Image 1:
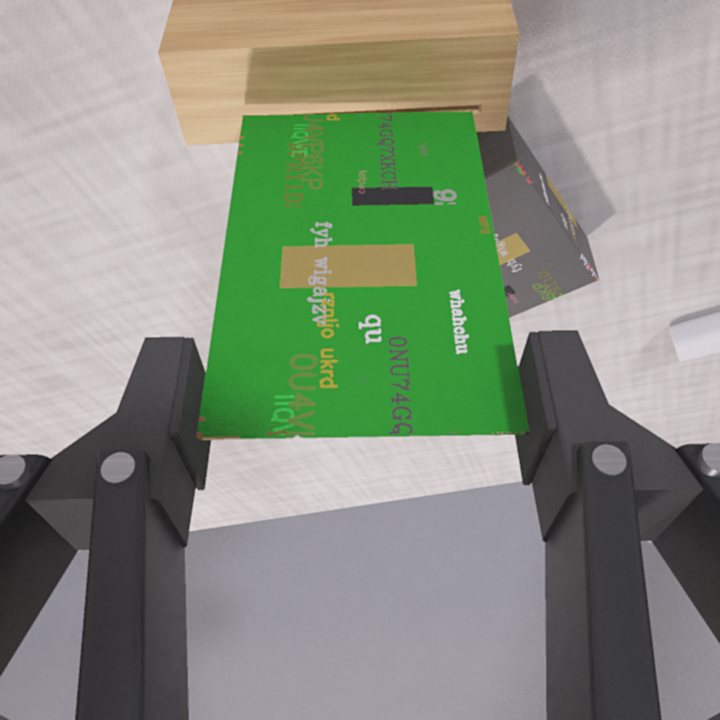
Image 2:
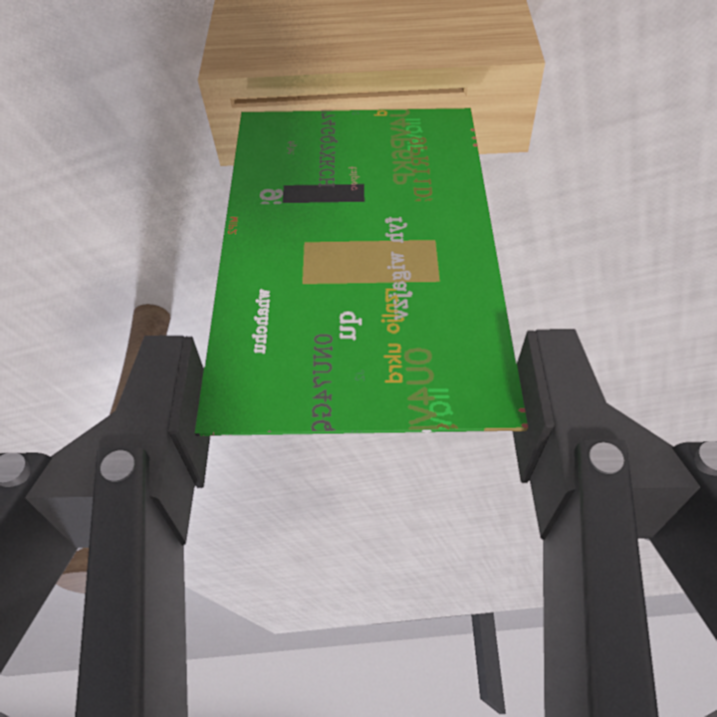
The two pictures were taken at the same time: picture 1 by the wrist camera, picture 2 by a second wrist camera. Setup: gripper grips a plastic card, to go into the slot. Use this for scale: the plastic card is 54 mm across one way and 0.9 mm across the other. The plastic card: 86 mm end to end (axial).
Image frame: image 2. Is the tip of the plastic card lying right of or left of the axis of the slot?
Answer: right
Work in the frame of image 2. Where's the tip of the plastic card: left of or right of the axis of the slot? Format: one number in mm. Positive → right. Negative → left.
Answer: 1.8
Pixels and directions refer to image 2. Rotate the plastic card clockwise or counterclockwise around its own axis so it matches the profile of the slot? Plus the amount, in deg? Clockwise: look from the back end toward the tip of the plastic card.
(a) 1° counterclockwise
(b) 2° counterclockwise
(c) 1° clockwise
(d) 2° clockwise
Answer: b
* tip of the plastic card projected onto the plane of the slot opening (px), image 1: (357, 107)
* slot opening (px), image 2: (348, 97)
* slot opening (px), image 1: (364, 114)
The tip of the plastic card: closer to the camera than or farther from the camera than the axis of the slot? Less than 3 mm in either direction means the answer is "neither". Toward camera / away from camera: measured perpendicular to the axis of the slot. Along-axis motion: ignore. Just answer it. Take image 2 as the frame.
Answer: neither
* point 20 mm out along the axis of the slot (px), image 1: (366, 169)
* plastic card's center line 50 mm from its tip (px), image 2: (358, 268)
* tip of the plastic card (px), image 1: (357, 114)
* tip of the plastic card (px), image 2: (356, 110)
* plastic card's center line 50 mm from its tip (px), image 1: (360, 272)
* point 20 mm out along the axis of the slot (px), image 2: (348, 152)
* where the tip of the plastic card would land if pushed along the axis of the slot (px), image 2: (355, 104)
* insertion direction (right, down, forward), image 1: [-0.01, -0.82, 0.58]
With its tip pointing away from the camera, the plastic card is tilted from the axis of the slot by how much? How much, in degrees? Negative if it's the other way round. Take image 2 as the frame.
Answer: 0
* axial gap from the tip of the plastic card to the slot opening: 2.5 mm
